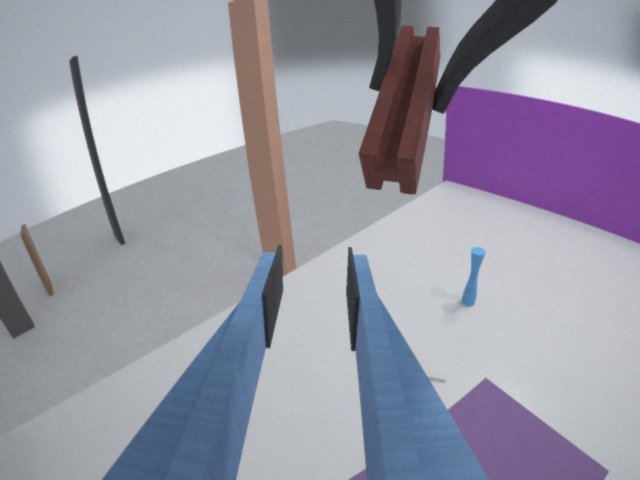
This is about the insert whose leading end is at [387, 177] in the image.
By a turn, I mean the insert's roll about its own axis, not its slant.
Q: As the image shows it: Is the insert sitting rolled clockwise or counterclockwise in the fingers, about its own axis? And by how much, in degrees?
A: 20° counterclockwise
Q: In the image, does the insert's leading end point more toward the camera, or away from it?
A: Toward
